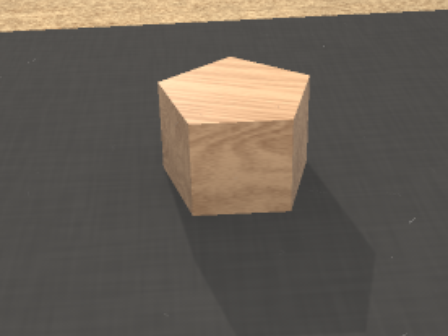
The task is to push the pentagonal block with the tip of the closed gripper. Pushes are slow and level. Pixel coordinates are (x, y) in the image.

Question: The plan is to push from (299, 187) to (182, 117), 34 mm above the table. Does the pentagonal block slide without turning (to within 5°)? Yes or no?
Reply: No
